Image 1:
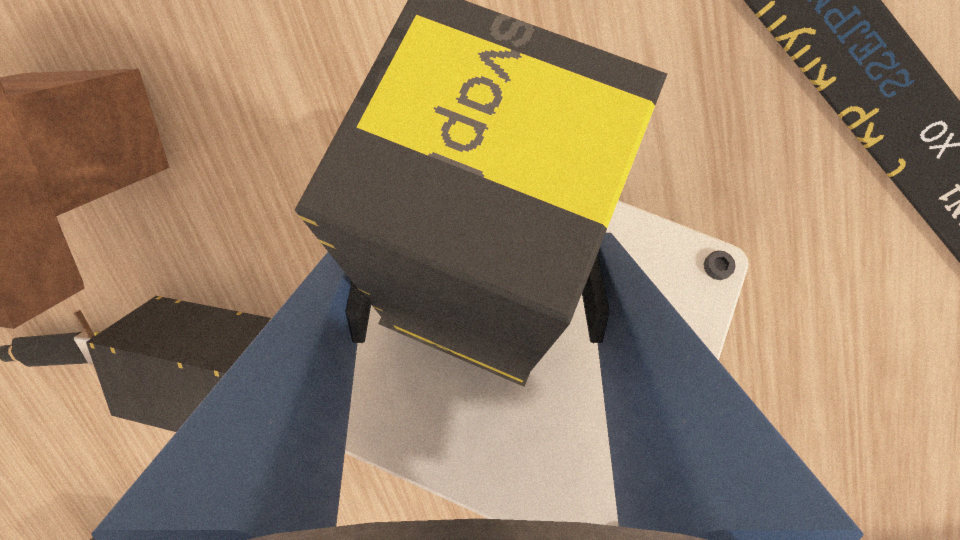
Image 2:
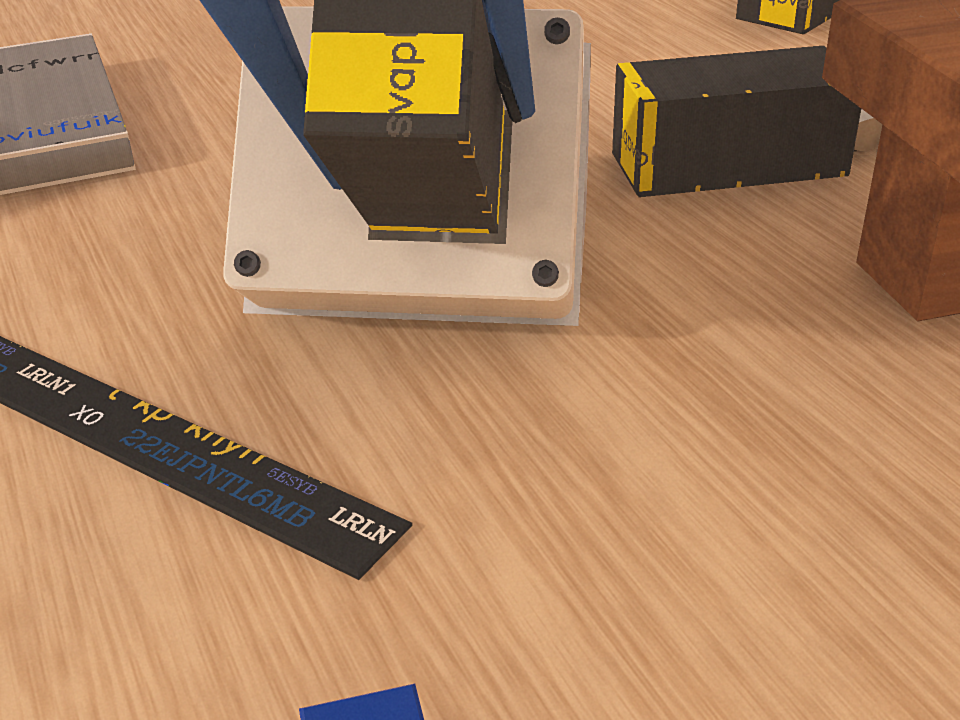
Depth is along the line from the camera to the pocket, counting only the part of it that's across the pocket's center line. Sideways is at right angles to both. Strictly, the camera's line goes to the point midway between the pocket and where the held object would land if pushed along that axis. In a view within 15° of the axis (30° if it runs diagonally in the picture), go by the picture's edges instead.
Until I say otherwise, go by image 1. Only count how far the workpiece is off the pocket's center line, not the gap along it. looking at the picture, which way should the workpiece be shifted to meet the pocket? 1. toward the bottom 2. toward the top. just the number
2
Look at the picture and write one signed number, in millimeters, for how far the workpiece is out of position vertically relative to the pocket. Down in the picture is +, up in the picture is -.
+0.9 mm
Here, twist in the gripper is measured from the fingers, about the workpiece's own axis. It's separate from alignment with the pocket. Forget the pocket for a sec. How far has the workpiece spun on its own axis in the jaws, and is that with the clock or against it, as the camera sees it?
23 degrees with the clock
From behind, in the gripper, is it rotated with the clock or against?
with
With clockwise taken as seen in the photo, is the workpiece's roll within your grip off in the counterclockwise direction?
No
